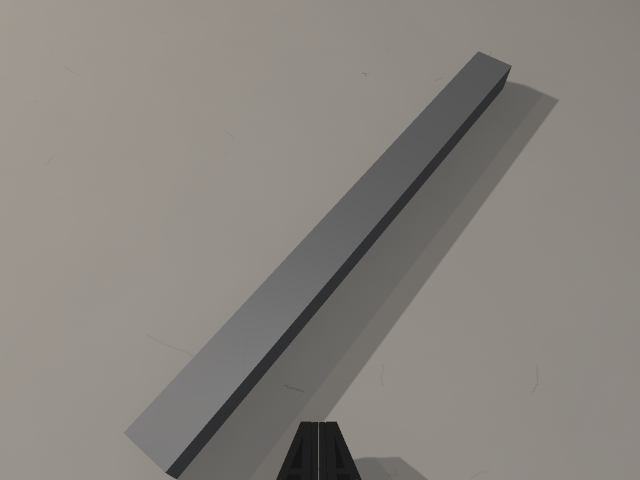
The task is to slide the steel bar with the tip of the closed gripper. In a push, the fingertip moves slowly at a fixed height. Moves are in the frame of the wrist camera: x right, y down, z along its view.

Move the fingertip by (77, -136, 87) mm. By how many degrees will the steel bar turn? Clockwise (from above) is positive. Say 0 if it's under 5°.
0

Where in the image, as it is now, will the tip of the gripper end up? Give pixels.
(464, 118)
